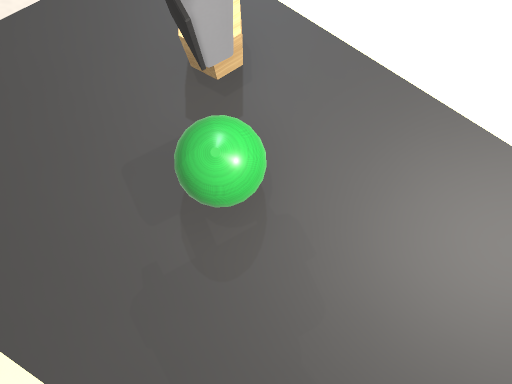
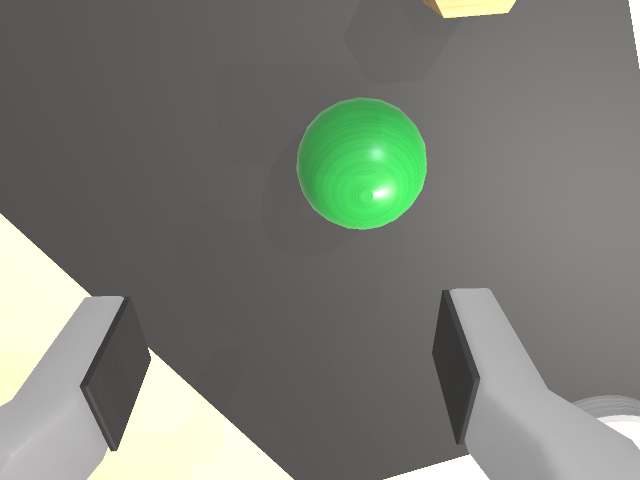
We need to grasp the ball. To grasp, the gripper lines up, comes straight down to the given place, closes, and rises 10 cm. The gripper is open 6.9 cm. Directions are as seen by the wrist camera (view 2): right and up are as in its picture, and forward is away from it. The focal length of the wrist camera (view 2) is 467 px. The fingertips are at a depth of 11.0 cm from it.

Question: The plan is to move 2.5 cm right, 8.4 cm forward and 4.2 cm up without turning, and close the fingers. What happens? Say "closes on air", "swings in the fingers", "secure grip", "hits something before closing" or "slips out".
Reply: slips out

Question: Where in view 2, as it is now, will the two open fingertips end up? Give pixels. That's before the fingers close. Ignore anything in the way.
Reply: (279, 188) and (445, 184)

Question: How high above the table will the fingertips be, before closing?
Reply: 4.9 cm

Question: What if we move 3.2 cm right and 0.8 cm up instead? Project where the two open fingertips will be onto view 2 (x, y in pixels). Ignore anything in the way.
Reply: (280, 294) and (574, 287)

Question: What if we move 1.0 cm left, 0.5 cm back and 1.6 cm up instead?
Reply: (91, 262) and (398, 255)

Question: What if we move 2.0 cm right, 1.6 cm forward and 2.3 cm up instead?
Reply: (240, 230) and (497, 224)

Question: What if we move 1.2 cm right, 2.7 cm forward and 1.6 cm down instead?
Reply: (218, 365) and (453, 361)

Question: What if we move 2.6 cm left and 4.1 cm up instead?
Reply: (31, 152) and (325, 145)

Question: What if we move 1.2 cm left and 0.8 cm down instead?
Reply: (89, 363) and (383, 357)

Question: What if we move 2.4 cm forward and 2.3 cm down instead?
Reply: (174, 392) and (415, 387)
